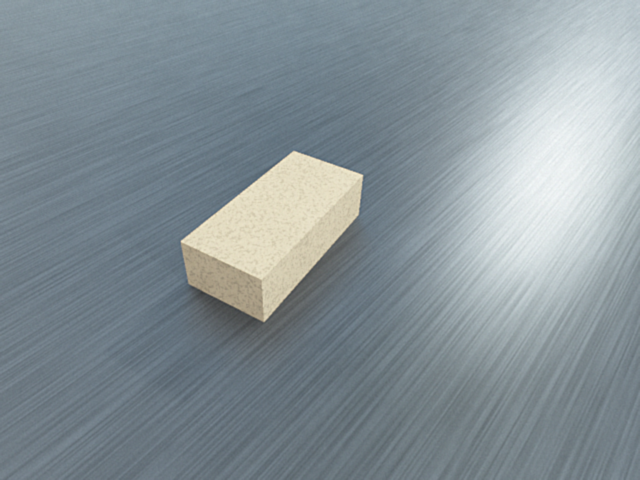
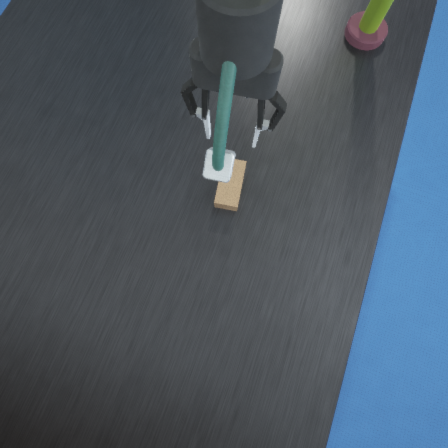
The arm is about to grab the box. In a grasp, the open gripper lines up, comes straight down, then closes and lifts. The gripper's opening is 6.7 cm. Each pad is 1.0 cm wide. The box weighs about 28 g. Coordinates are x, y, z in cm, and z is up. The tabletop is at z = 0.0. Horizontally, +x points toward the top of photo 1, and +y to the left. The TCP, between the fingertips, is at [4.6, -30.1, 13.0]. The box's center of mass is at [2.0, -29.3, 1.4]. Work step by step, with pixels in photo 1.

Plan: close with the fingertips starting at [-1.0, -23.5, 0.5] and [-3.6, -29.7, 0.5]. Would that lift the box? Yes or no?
Open fingertips: [156, 275] and [283, 320]
Their height above the table: 0.5 cm
Way in: clear.
The fingers overlap it by 2.2 cm from their tips.
They meet a corner or a slope.
That's too steep for friction to hold.
Answer: No
